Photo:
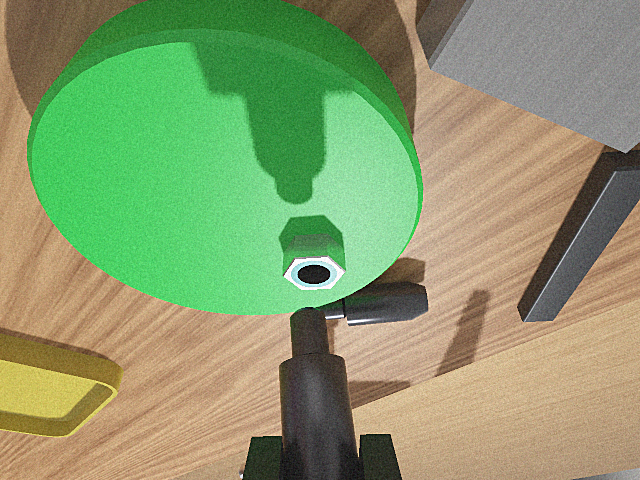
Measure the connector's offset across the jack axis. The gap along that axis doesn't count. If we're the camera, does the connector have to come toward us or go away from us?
away from us
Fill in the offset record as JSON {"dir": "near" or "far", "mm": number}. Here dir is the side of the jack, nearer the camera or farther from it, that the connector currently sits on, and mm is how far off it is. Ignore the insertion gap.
{"dir": "near", "mm": 2.2}
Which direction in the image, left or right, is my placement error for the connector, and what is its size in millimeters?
Left, 1.9 mm
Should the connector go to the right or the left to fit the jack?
It should go to the right.
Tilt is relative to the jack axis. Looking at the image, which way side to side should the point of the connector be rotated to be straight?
Right
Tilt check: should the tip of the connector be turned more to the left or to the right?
right
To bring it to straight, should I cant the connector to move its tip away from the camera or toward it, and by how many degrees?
Tip away from the camera, 5.9°
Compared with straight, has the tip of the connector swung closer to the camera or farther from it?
closer
